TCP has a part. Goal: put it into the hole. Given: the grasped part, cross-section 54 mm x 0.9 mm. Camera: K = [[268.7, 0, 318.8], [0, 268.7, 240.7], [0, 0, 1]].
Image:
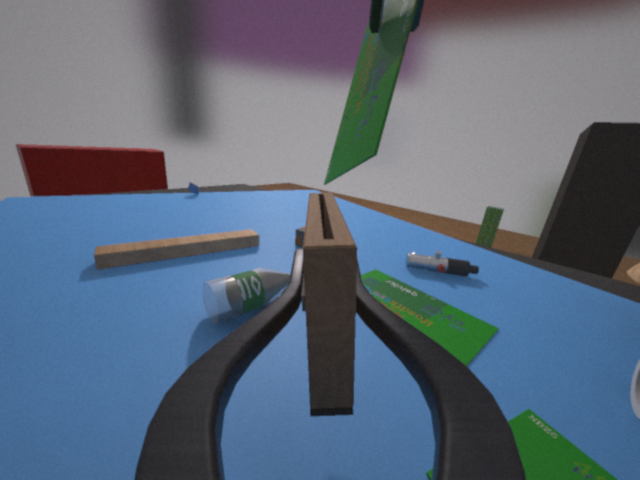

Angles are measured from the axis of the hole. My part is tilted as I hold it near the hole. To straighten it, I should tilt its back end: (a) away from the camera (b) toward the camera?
b

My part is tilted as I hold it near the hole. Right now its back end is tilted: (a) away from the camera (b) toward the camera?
a

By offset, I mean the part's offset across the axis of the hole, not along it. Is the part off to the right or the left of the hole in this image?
The right

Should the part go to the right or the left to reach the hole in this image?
The left

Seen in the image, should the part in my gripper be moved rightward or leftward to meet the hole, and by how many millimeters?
Leftward, 6.2 mm

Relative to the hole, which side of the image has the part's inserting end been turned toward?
Left

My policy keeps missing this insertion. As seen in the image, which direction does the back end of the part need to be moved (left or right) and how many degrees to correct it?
Left, 15.4 degrees

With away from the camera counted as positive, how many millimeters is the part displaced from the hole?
29.4 mm

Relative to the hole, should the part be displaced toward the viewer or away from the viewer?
Toward the viewer

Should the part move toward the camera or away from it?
toward
